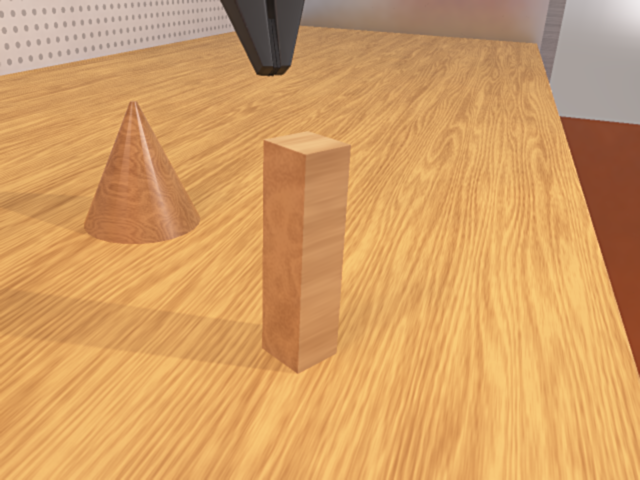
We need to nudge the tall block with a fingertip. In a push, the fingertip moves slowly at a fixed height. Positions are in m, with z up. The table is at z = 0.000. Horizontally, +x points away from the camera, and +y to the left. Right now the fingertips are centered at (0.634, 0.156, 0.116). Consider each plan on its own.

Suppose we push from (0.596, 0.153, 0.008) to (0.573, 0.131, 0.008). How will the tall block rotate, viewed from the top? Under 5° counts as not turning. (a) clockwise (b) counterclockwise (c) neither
a

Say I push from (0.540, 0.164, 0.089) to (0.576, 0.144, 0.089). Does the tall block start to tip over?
Yes.

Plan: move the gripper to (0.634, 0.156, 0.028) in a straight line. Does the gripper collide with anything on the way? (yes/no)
no

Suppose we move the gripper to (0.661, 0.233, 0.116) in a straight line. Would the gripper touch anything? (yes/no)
no

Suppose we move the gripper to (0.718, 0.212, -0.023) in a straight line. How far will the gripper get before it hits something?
About 0.112 m

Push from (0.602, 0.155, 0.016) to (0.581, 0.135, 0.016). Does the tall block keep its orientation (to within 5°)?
No

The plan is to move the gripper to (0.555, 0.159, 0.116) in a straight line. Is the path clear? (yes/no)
yes
